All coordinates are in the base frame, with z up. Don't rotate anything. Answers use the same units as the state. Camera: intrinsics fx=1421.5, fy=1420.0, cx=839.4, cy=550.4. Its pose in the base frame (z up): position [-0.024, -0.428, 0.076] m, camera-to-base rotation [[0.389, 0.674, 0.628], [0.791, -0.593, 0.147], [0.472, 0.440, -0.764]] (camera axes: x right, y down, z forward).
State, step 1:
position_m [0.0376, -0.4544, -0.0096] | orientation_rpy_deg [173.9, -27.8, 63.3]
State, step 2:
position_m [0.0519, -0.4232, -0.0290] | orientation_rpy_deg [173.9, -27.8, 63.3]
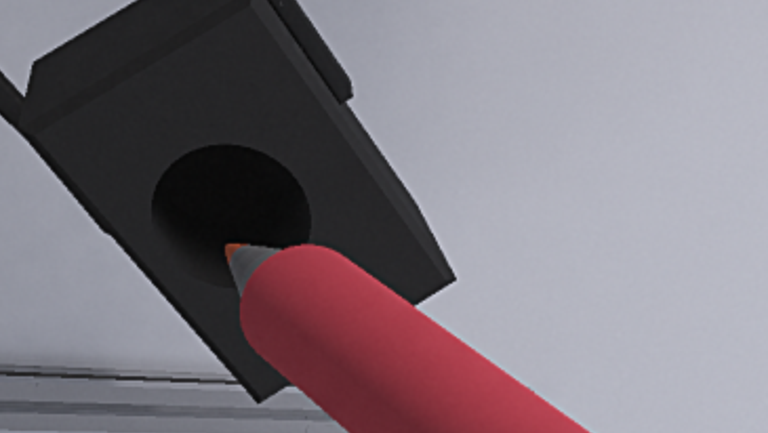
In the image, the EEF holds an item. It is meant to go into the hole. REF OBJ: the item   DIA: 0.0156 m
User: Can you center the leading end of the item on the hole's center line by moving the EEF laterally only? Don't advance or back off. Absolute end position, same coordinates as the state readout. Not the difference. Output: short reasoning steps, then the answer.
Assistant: Now at [0.0519, -0.4232, -0.0290]
Move by [0.0024, -0.0001, 0.0000]
x: 0.0519 + 0.0024 = 0.0543
y: -0.4232 - 0.0001 = -0.4233
z: -0.0290 + 0.0000 = -0.0290
Answer: [0.0543, -0.4233, -0.0290]
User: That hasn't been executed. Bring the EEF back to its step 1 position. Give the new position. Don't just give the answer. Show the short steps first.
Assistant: Now at [0.0519, -0.4232, -0.0290]
Move by [-0.0143, -0.0312, 0.0194]
x: 0.0519 - 0.0143 = 0.0376
y: -0.4232 - 0.0312 = -0.4544
z: -0.0290 + 0.0194 = -0.0096
Answer: [0.0376, -0.4544, -0.0096]
